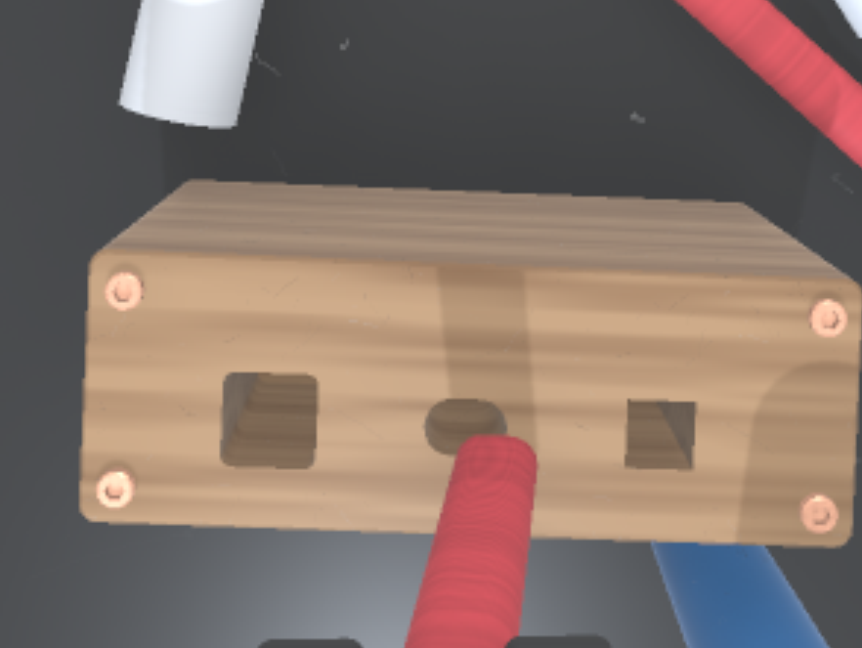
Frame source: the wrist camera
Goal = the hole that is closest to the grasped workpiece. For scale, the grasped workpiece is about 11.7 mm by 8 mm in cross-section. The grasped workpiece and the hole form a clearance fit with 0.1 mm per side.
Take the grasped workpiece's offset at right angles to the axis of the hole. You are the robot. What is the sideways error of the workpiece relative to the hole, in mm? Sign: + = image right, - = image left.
+3.9 mm
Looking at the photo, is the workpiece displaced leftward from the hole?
No
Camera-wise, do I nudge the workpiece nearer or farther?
nearer
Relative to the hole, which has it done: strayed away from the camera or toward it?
away
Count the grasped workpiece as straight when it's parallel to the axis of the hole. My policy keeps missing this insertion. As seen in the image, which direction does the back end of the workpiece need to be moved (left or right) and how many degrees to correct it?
Right, 8 degrees
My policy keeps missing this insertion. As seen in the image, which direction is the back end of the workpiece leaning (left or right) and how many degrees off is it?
Left, 8 degrees
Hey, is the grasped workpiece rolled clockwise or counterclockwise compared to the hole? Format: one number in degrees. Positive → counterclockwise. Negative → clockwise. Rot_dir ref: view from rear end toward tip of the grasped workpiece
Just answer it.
3
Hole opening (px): [465, 427]
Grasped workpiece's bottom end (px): [496, 462]
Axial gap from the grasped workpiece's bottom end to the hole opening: 0.9 mm
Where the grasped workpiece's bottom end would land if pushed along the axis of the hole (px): [496, 459]
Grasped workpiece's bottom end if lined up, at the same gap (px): [465, 430]
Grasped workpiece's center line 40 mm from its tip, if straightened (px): [517, 617]
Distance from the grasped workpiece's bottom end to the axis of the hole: 6.4 mm
